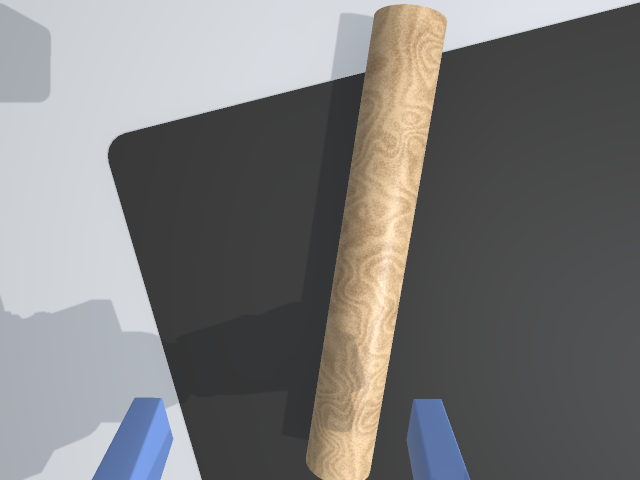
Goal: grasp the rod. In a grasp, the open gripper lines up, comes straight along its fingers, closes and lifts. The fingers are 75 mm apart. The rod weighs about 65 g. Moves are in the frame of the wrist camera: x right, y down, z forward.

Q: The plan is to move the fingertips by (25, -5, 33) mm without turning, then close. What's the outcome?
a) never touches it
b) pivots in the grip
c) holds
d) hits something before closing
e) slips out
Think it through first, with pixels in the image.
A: Open fingertips: (262, 371) and (457, 372)
Their height above the table: 27 mm
Way in: clear.
The fingers overlap it by 5 mm from their tips.
They meet a corner or a slope.
That's too steep for friction to hold.
Answer: e
